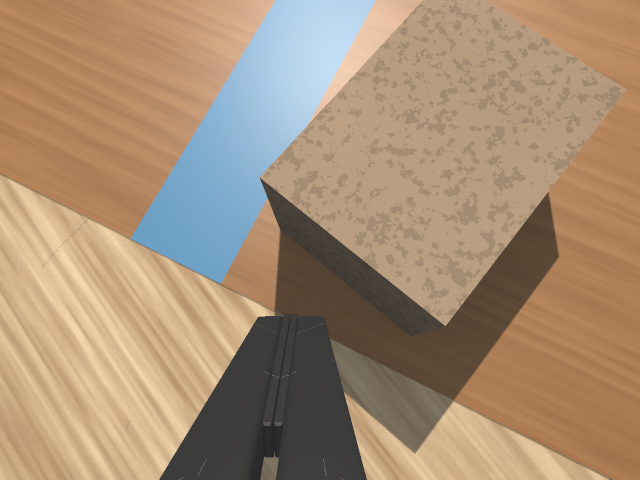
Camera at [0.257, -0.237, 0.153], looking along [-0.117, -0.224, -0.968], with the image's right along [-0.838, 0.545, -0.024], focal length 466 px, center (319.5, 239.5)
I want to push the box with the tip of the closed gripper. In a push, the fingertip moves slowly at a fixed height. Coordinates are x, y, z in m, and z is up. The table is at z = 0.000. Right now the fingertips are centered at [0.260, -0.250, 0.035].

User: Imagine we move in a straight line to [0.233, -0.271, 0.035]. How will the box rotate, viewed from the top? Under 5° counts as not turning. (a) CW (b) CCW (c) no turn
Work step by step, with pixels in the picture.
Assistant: The push goes from [291, 326] to [335, 202].
In the picture, it goes mostly up.
The center of mass is at [427, 170]. Projected to the push's height, it's at [435, 153].
The push's line passes left of the center of mass.
Pushing up, left of the center of mass, turns it clockwise.
Answer: a

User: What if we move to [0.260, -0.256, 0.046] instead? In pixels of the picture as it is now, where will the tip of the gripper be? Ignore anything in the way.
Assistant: [274, 302]

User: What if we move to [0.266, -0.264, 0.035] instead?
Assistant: [244, 289]

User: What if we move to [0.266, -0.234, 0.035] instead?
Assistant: [307, 396]

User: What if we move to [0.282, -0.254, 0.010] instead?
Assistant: [229, 361]

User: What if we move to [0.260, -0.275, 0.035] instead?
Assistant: [240, 245]

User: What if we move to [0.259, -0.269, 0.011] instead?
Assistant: [269, 277]
